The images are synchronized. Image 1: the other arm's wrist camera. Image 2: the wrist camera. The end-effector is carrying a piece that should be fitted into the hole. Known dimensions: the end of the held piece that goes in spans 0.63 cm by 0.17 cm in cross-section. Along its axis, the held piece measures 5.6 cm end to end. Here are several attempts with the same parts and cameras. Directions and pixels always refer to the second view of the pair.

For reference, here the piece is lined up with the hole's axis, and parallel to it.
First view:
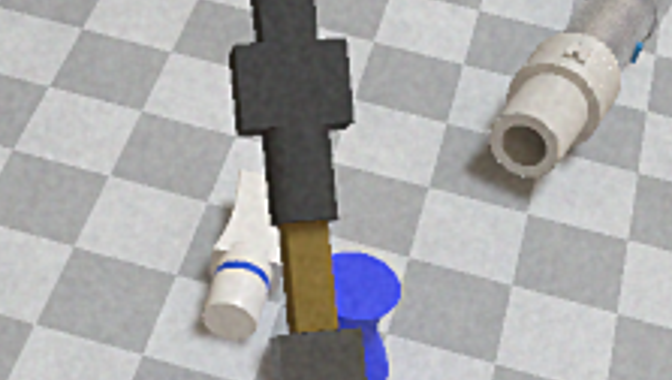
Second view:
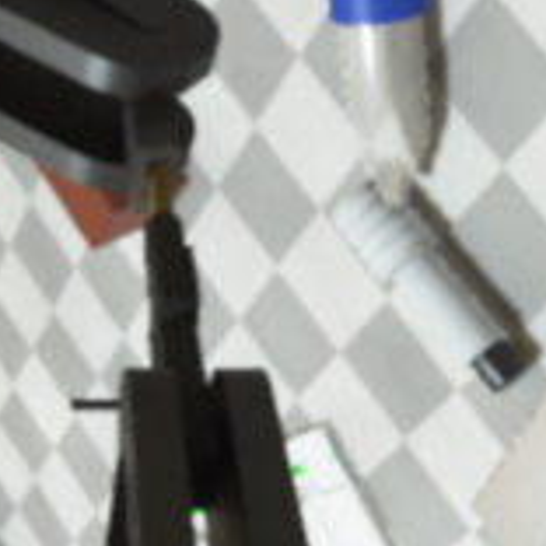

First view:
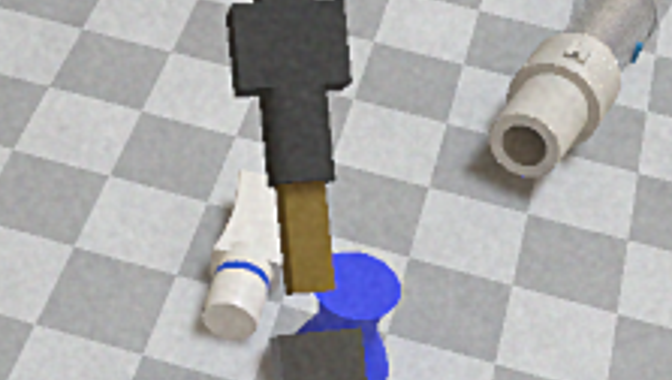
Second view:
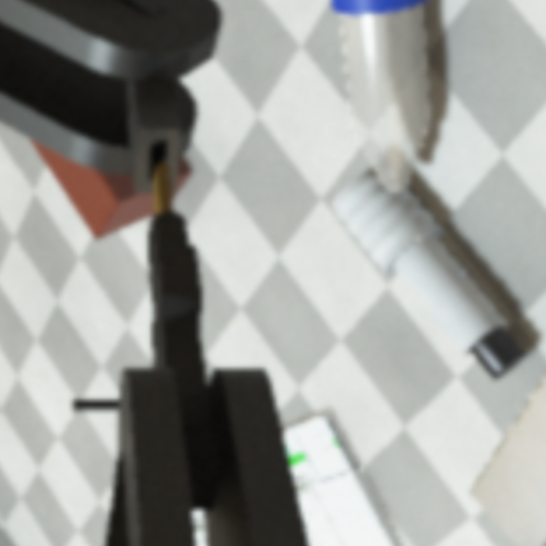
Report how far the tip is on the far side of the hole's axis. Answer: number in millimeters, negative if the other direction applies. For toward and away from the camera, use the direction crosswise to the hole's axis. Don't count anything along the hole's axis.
0.1
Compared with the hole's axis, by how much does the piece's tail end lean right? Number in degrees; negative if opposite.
0
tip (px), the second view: (160, 182)
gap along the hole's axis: 4.8 mm
